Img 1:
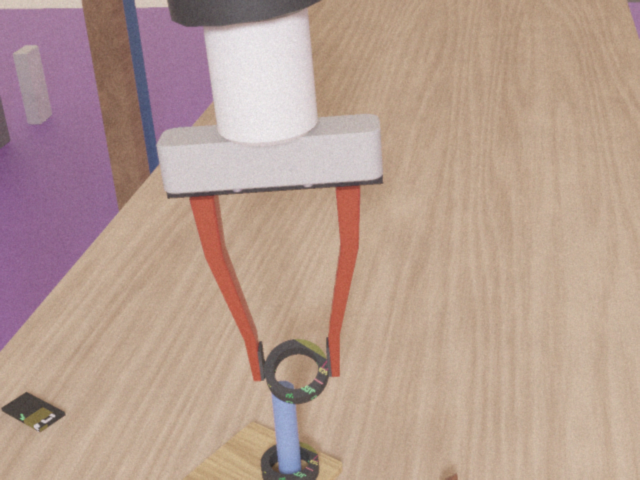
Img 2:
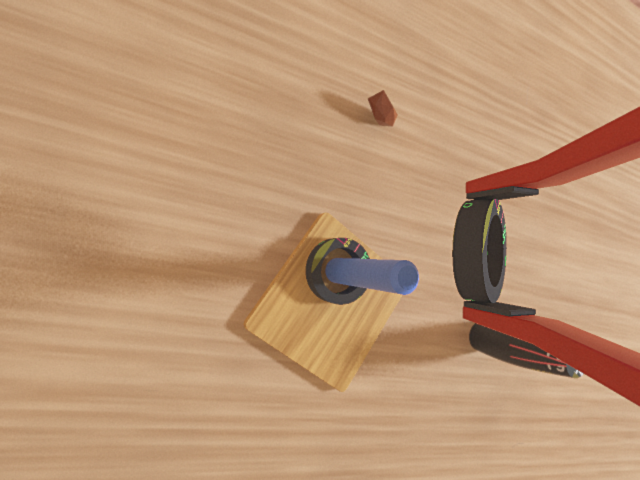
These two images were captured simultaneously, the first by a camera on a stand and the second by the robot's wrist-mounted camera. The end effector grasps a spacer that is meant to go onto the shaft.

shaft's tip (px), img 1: (282, 385)
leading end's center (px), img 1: (297, 374)
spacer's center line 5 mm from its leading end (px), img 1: (296, 370)
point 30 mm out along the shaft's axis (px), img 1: (277, 341)
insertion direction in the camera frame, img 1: [0.06, 0.88, 0.47]
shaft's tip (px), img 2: (408, 277)
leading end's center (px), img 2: (468, 250)
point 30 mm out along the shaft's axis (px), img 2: (469, 283)
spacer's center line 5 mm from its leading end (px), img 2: (483, 250)
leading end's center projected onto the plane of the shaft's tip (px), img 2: (436, 250)
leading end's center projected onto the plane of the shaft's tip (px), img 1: (299, 398)
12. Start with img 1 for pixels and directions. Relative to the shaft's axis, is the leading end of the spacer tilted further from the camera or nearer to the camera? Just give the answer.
further
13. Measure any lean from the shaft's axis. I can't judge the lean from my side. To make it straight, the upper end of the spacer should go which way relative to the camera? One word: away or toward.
away
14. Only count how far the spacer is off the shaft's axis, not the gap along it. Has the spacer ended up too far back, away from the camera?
No
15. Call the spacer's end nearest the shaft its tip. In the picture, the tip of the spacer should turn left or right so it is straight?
left
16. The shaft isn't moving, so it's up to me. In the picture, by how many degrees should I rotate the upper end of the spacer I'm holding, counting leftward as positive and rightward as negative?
-4°
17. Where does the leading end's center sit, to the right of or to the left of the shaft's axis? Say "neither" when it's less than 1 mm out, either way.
right
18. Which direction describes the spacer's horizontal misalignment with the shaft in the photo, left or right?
Right
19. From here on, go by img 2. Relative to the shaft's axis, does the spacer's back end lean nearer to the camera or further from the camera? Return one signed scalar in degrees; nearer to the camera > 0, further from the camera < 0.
-29
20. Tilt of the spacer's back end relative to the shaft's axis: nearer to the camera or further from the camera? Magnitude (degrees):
29 degrees further
